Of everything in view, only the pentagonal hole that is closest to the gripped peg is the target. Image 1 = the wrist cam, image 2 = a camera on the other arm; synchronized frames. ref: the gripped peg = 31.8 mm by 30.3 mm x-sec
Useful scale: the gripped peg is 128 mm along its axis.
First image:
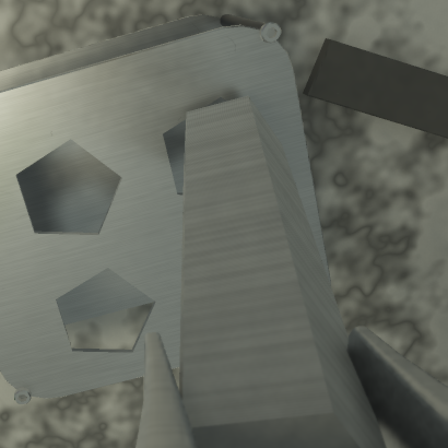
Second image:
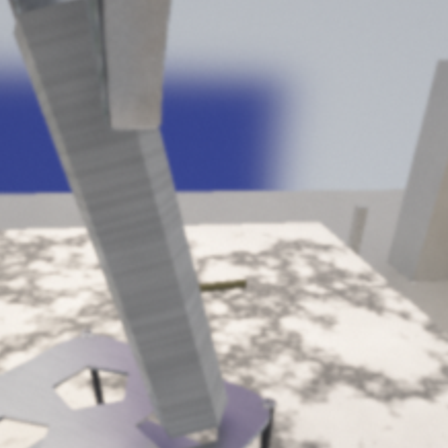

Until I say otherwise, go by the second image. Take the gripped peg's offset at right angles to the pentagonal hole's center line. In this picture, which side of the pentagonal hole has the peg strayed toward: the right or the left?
It has strayed toward the right.
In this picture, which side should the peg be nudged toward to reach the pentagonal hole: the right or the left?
It should be nudged toward the left.
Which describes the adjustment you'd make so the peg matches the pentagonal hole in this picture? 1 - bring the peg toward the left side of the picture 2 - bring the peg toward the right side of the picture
1
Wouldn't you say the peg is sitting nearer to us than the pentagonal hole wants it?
No
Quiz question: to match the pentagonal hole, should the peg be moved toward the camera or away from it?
Toward it
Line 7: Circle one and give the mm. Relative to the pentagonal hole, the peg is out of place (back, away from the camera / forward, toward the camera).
Back, away from the camera, 1 mm
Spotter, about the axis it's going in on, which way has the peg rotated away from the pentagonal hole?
Clockwise
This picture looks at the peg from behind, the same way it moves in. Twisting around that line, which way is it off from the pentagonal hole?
Clockwise.
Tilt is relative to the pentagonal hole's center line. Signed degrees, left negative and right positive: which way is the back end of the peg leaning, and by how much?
-13°
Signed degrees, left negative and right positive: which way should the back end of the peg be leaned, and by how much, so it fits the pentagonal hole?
+13°
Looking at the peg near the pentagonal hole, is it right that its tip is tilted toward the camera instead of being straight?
Yes
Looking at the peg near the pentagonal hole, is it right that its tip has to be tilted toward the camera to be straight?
No
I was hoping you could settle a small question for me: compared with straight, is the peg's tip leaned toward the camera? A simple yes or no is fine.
Yes
